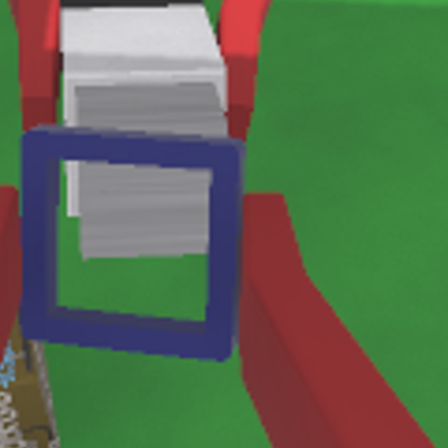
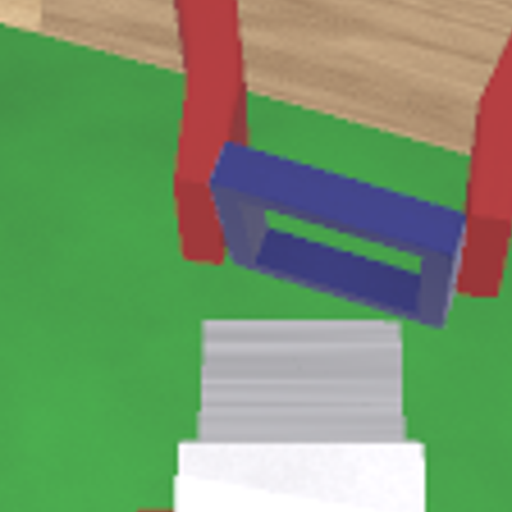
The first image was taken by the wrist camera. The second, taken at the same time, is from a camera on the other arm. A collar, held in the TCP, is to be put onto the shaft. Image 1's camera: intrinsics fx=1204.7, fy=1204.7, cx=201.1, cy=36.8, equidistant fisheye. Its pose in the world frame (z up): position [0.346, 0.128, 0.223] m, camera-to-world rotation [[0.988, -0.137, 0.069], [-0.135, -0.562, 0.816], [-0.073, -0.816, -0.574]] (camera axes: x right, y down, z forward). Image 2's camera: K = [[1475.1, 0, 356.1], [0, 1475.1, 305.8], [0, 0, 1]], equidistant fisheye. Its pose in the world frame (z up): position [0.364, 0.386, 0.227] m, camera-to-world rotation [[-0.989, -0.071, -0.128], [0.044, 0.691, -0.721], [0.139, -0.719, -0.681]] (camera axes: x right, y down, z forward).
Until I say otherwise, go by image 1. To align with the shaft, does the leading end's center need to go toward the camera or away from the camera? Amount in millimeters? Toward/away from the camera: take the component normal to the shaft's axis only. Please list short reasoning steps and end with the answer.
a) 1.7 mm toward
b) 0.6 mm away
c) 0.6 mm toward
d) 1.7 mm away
Image 1: leading end at (135, 237), shaft at (153, 193)
Image 2: leading end at (332, 260), shaft at (302, 370)
Let g be the gap along the axis, d the offset away from image 1's camera, and s the offset to the right in image 1
s ≈ -3.4 mm
In image 1 it looks 5.7 mm out along the axis: 0.48 g + 0.88 d + 0.02 s = 5.7
In image 2 it looks 13.7 mm out along the axis: 0.86 g - 0.5 d + 0.06 s = 13.7
Solving: g = 15.2 mm, d = -1.7 mm
=> d
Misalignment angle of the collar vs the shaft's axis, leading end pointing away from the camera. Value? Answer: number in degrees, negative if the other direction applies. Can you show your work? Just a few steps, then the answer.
Leading end at (135, 237)
10 mm back along its center line: (116, 255)
If it were straight, that would be at (140, 275)
The difference has a component of 19.4 px toward the camera
At about 6.4 px/mm, that's 19.4 / 6.4 = 3.0 mm
Its rear end leans asin(3.0 / 10) = 17° that way, so its leading end points away from the camera
=> +17
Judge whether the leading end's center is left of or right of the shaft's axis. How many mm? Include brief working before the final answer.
Leading end at (135, 237), shaft at (153, 193)
Gap along the axis ≈ 15.1 mm
Pushed straight on, it lands at (129, 186)
Its miss has a component of 22.4 px left
Scale that way ≈ 6.61 px/mm
Offset = 22.4 / 6.61 = 3.4 mm
=> left, 3.4 mm
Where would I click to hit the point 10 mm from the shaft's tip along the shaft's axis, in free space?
(158, 225)
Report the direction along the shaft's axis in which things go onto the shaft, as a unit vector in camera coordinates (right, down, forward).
[-0.11, -0.35, 0.93]
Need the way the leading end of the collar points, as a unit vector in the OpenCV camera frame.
[0.21, -0.08, 0.97]
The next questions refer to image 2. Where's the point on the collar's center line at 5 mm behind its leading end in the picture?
(345, 225)
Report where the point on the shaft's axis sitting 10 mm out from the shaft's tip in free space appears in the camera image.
(303, 300)
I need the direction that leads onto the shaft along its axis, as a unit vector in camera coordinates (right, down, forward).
[0.01, 0.84, -0.54]
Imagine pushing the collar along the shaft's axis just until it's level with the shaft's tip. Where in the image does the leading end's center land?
(332, 365)
